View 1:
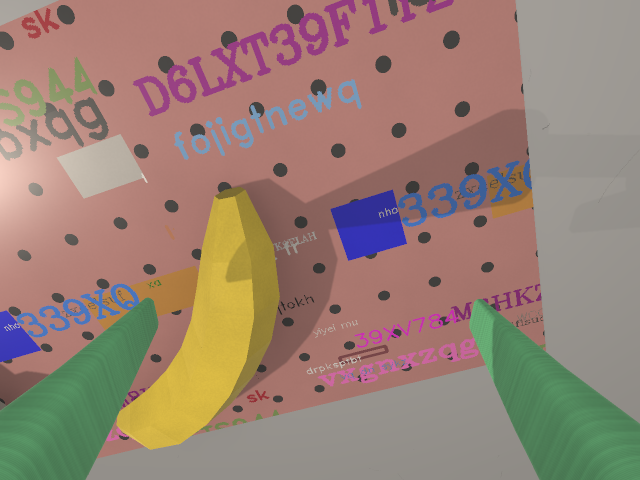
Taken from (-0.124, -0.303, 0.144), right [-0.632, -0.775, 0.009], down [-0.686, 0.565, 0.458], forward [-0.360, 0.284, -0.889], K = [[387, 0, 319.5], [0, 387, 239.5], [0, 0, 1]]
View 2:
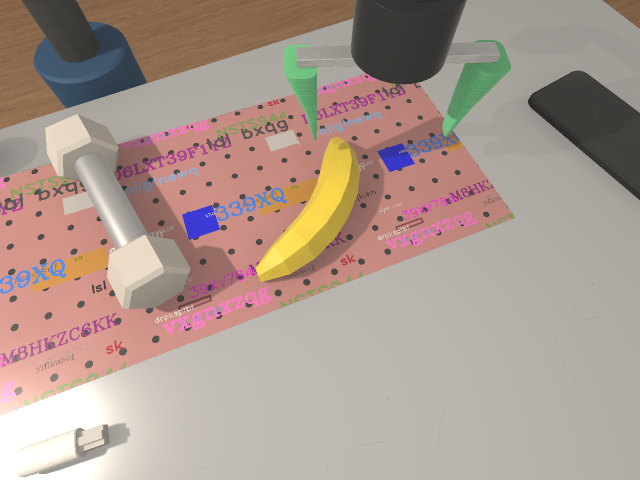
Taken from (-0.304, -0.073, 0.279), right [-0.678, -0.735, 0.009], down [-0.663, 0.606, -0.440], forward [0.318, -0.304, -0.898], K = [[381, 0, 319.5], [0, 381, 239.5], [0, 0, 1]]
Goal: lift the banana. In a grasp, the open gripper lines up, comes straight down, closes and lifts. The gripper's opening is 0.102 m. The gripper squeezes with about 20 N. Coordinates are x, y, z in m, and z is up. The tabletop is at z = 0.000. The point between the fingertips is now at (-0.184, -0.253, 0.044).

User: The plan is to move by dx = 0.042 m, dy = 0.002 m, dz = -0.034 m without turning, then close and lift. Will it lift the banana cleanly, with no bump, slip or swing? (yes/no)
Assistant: no

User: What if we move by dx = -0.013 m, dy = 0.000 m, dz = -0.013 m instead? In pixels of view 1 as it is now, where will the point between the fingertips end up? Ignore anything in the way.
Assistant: (337, 311)

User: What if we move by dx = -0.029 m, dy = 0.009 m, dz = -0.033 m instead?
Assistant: (341, 316)
